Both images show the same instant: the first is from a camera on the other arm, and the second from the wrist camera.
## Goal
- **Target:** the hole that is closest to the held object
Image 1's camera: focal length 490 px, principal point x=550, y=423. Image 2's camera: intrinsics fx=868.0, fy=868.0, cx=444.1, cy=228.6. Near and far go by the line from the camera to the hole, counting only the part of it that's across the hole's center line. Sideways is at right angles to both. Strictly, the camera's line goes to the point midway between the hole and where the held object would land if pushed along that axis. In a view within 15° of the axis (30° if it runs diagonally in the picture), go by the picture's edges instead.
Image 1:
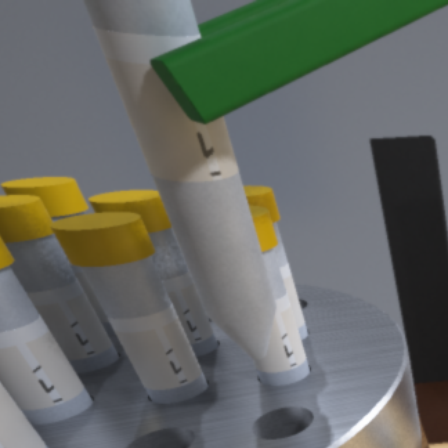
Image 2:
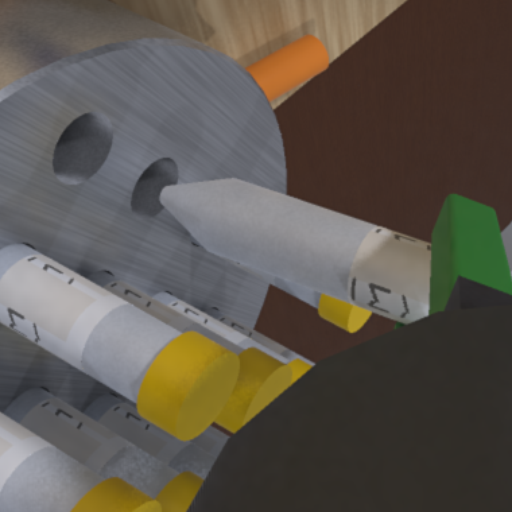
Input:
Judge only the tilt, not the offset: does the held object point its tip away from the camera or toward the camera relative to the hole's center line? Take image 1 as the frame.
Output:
Away

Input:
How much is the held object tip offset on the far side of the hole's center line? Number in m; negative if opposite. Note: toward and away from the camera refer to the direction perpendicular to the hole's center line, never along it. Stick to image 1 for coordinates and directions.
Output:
0.0009

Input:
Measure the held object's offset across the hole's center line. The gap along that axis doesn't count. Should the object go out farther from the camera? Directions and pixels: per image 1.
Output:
No

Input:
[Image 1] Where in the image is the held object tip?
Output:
x=258, y=355

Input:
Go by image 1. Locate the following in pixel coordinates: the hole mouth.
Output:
x=283, y=422

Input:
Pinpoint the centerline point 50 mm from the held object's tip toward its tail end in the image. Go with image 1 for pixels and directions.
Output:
x=195, y=169

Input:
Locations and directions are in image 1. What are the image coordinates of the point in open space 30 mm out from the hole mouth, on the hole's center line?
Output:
x=252, y=336

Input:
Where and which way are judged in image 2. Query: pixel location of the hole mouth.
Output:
x=83, y=148

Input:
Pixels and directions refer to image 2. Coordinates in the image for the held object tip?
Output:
x=165, y=195

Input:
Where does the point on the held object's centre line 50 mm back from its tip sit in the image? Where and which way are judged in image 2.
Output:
x=368, y=266

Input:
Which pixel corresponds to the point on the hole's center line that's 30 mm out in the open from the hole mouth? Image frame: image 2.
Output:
x=189, y=202

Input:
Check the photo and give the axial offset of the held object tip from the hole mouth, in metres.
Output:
0.0237 m

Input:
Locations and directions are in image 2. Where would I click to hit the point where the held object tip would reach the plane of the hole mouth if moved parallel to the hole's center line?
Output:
x=83, y=152

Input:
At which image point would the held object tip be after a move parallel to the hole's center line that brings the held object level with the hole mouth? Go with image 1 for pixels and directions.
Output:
x=281, y=421
